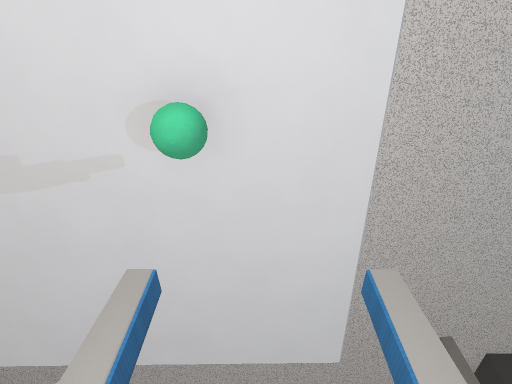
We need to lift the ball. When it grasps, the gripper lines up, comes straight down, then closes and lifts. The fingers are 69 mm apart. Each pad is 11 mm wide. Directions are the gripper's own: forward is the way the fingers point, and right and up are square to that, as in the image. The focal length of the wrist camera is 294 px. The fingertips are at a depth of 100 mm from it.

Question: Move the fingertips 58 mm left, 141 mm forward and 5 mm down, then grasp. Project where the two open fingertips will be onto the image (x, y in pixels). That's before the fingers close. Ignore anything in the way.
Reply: (139, 141) and (229, 141)

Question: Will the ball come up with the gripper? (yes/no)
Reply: yes

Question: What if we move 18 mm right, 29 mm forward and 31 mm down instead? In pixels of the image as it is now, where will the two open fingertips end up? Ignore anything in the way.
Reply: (227, 278) and (372, 278)

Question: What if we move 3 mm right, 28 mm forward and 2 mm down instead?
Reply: (187, 232) and (350, 232)
